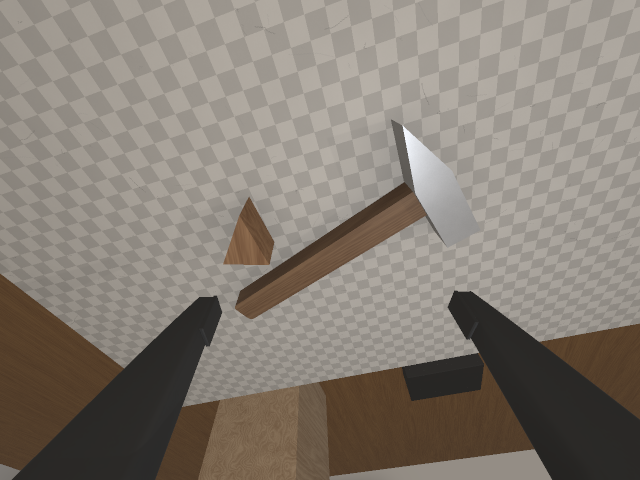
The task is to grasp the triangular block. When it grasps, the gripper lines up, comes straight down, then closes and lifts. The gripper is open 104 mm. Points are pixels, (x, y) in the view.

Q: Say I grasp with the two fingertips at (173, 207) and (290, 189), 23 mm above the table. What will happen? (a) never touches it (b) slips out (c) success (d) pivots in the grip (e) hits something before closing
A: a
